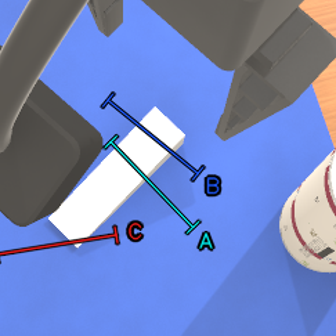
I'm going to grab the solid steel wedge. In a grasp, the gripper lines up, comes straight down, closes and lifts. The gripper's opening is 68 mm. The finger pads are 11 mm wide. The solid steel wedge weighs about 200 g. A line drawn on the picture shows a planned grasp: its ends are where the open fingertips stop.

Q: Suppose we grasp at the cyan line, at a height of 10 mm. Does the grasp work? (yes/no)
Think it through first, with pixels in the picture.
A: Open fingertips: (110, 141) and (193, 227)
Way in: clear.
The fingers overlap it by 6 mm from their tips.
Width at the pads: 23 mm
Once gripped, the pads press on it head-on.
Weight: about 200 g
Center of mass: (129, 165), 1 mm horizontally from the middle of where it's gripped
The pads can hold that.
Answer: yes
